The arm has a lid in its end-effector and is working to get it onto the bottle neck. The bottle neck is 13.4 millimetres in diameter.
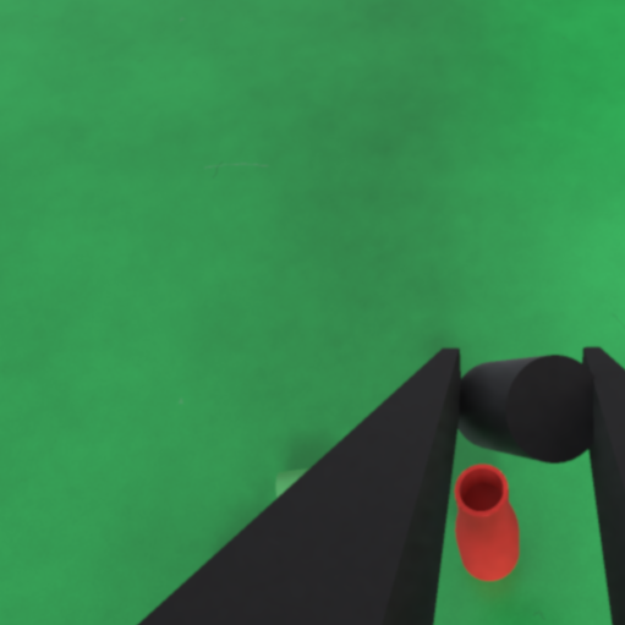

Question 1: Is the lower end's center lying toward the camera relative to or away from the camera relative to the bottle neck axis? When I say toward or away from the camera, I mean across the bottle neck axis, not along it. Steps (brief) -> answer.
Lower end at (493, 405), bottle neck at (481, 489)
Gap along the axis ≈ 45.3 mm
Pushed straight on, it lands at (499, 483)
Its miss has a component of 3.9 px away from the camera
Scale that way ≈ 3.9 px/mm
Offset = 3.9 / 3.9 = 1.0 mm
Answer: away

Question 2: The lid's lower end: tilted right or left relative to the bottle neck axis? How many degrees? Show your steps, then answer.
Lower end at (493, 405)
30 mm back along its center line: (554, 408)
If it were straight, that would be at (487, 326)
The difference has a component of 56.1 px right
At about 6.11 px/mm, that's 56.1 / 6.11 = 9.2 mm
Its top leans asin(9.2 / 30) = 18° that way, so its lower end points left
Answer: left, 18 degrees

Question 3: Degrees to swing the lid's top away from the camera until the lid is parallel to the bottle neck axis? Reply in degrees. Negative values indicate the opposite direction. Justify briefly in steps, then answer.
Lower end at (493, 405)
30 mm back along its center line: (554, 408)
If it were straight, that would be at (487, 326)
The difference has a component of 74.7 px toward the camera
At about 5.43 px/mm, that's 74.7 / 5.43 = 13.8 mm
Its top leans asin(13.8 / 30) = 27° that way, so its lower end points away from the camera
Answer: +27

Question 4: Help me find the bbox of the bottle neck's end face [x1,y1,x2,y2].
[454, 463, 508, 516]

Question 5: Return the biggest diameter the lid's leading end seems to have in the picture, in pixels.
88 px

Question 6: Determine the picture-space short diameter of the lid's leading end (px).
81 px

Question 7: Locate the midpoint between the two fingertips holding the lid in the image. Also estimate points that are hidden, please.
(521, 371)

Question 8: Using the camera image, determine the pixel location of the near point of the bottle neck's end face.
(484, 516)

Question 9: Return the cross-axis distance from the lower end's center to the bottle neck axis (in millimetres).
4.8 mm
